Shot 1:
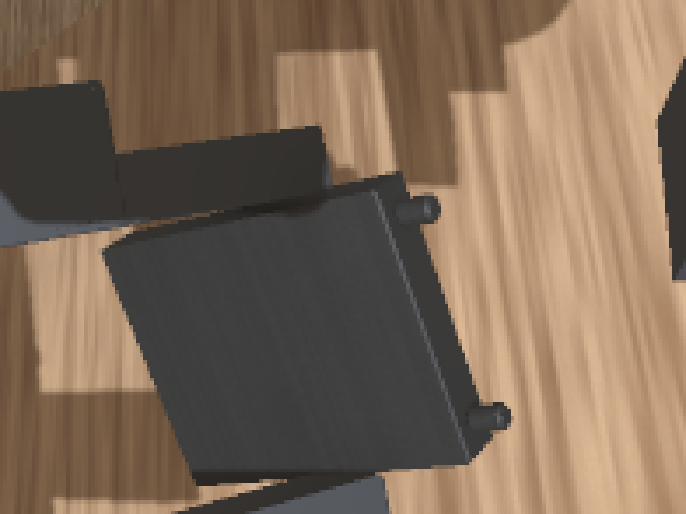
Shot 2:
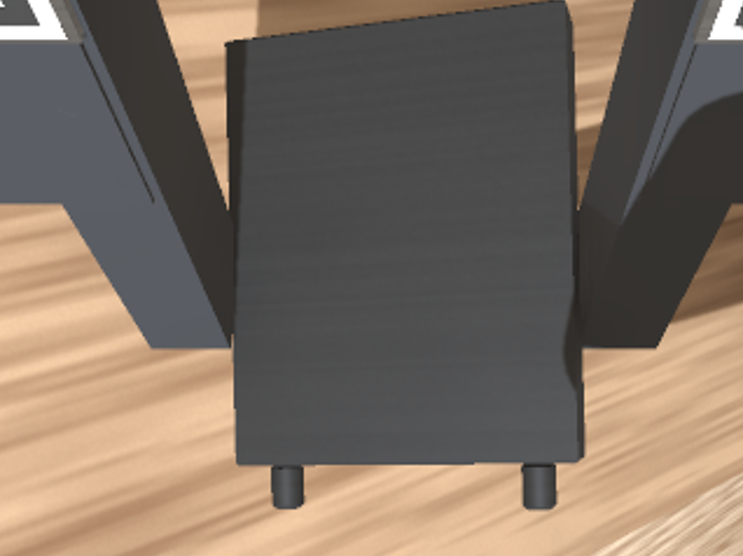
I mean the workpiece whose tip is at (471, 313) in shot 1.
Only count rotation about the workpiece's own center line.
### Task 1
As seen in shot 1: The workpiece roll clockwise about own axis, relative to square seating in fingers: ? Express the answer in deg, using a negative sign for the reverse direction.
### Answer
-15
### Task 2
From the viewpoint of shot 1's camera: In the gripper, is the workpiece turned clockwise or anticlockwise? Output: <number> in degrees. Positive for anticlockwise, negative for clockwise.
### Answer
15
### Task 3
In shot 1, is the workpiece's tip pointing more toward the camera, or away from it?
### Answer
Toward
